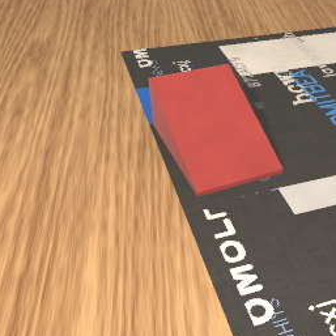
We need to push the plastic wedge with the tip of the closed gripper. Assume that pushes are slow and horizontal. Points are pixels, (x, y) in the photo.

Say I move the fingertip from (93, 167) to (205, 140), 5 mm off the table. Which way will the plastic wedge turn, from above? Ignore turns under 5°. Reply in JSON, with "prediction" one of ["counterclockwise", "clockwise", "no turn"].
{"prediction": "counterclockwise"}
